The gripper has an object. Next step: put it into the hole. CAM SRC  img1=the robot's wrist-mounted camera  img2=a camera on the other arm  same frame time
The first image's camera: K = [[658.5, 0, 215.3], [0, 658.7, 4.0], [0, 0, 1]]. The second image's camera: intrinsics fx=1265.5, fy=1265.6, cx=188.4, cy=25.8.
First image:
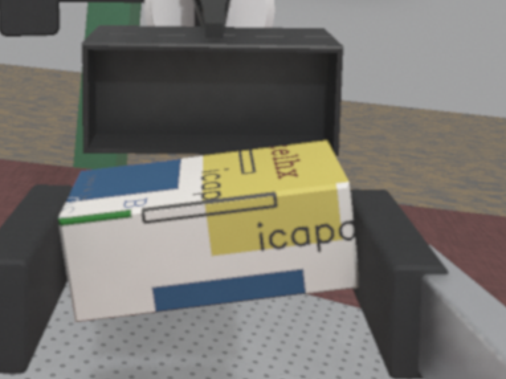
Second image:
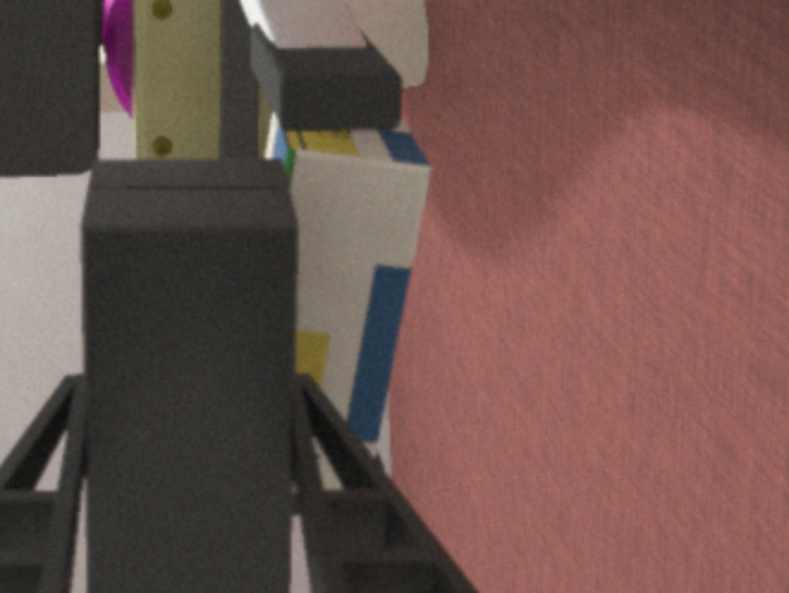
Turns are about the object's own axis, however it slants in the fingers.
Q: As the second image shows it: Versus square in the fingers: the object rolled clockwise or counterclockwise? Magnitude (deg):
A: 8° clockwise
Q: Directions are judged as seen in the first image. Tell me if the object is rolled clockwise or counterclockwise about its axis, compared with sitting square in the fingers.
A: counterclockwise
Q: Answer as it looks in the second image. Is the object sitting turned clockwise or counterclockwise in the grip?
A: clockwise
